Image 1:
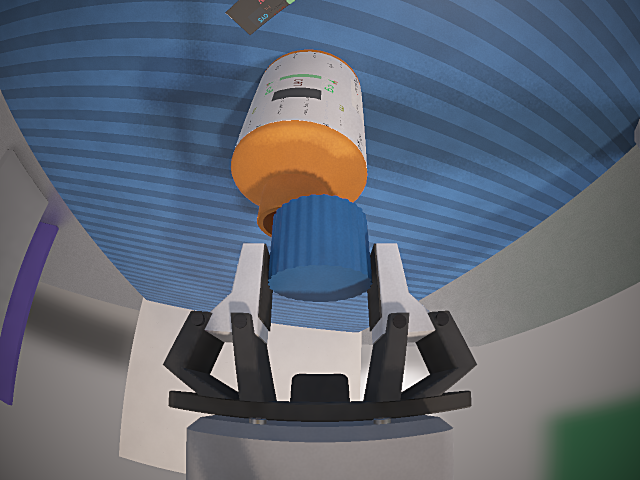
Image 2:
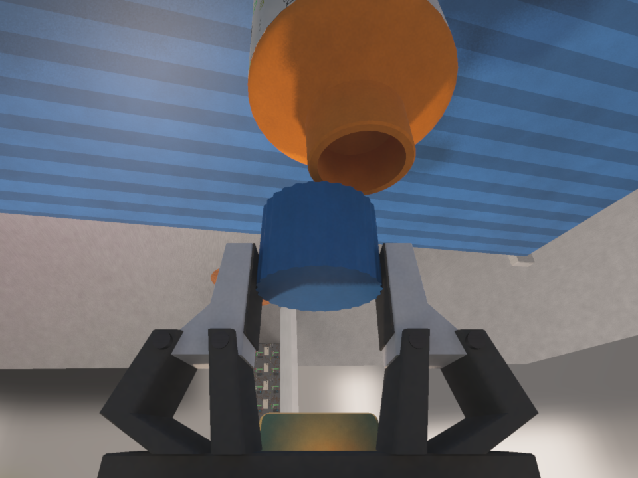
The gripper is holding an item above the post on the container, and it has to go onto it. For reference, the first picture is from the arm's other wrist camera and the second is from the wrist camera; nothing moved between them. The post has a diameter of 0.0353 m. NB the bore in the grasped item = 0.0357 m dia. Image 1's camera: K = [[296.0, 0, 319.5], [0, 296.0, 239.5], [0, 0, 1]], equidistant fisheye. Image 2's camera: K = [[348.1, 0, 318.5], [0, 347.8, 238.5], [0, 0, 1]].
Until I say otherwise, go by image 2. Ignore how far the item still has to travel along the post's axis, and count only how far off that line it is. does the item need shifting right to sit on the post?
yes
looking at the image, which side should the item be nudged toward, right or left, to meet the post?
right
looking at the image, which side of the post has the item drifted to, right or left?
left
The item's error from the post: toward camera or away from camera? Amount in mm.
Away from camera, 15.3 mm.
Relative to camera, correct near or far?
Near
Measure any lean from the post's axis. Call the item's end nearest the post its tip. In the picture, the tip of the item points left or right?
right
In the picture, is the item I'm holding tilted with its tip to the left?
No
